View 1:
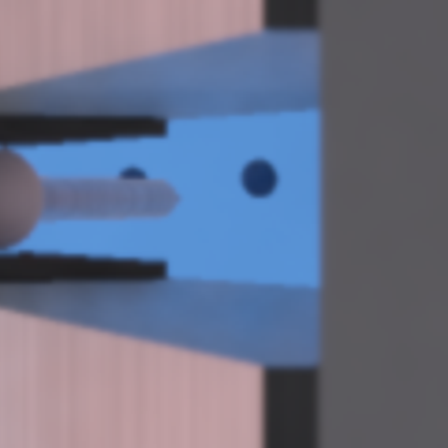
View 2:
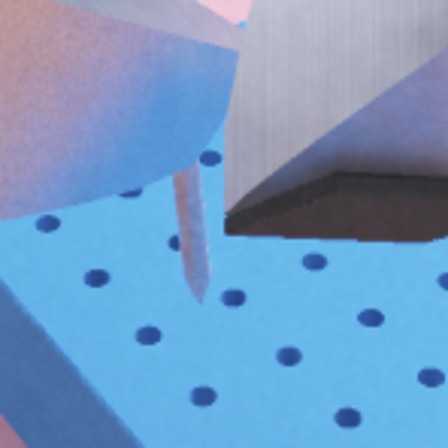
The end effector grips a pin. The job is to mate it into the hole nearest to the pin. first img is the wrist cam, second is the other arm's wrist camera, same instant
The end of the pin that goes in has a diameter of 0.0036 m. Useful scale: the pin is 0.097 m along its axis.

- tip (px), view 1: [179, 198]
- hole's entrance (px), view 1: [259, 178]
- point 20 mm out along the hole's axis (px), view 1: [168, 192]
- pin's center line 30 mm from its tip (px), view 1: [42, 198]
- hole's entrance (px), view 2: [203, 396]
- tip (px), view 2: [200, 303]
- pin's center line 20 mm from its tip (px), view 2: [189, 200]
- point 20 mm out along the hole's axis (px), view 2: [200, 292]
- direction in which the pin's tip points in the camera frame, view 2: [0.00, 0.58, 0.82]
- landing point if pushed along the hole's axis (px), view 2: [202, 392]
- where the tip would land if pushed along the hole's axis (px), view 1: [256, 186]
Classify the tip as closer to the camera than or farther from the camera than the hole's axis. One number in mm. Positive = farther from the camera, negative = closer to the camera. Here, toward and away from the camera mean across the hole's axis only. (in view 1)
0.4
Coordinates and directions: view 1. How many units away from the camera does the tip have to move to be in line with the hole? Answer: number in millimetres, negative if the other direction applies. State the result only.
-0.4
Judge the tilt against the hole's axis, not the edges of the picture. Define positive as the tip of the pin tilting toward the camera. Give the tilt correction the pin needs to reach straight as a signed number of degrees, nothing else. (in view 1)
7
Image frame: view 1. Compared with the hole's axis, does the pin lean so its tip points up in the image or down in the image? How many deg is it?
down, 3 deg
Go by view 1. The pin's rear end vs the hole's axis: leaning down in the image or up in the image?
up
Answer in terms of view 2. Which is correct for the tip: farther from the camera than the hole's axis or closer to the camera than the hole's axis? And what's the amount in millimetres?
farther, 0.8 mm
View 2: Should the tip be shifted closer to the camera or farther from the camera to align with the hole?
closer
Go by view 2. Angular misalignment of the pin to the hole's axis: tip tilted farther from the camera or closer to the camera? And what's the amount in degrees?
farther, 7 deg
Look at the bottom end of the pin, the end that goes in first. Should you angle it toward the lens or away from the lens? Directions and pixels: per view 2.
toward
